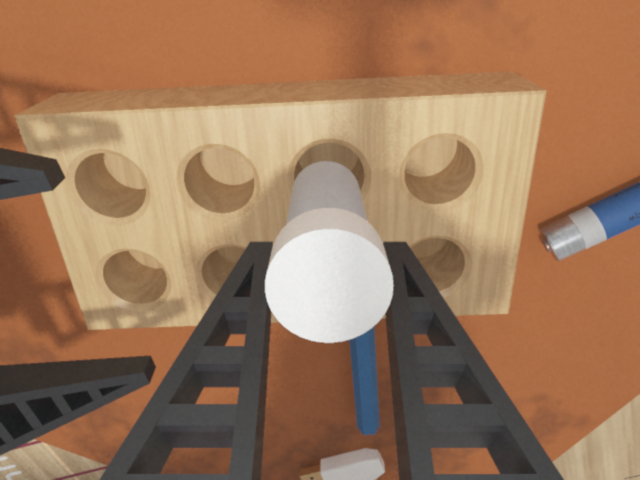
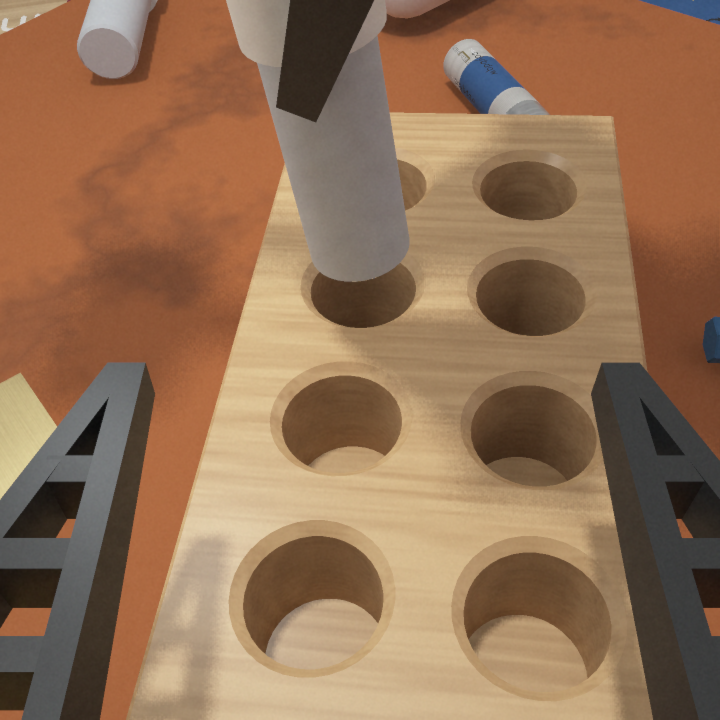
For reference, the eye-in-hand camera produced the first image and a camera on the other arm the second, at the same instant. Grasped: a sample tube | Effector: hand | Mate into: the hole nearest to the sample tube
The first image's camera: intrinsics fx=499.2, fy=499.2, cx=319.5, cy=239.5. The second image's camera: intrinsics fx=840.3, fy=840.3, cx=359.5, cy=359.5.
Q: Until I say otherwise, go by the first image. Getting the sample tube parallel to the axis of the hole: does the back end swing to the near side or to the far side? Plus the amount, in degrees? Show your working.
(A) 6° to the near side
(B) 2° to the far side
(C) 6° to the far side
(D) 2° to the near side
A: If it were straight, the sample tube would be seen about 24° from end-on
It's seen about 18° from end-on
Its back end leans 24 - 18 = 6° to the near side, so its leading end points to the far side
Answer: C
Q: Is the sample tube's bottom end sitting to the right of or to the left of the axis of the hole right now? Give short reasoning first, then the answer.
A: Leading end at x=325, y=193, hole at x=329, y=179
Gap along the axis ≈ 10.1 mm
Pushed straight in, it lands at x=325, y=180
Its miss has a component of 3.9 px left
Scale that way ≈ 3.21 px/mm
Offset = 3.9 / 3.21 = 1.2 mm
Answer: left
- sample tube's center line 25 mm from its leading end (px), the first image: x=326, y=223
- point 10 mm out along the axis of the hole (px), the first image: x=329, y=192
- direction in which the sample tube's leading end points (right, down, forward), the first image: [0.00, -0.39, 0.92]
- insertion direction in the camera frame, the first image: [0.00, -0.48, 0.87]
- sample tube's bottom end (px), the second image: x=360, y=250
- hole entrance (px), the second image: x=362, y=282
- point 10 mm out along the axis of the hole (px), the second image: x=359, y=246
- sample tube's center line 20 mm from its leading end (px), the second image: x=342, y=167
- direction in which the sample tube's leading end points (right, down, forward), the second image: [0.16, 0.65, 0.74]
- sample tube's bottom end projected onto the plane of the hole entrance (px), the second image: x=363, y=286
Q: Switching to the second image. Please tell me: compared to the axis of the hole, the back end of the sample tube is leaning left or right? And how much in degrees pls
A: 6° left
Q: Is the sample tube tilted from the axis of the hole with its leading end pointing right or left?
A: right
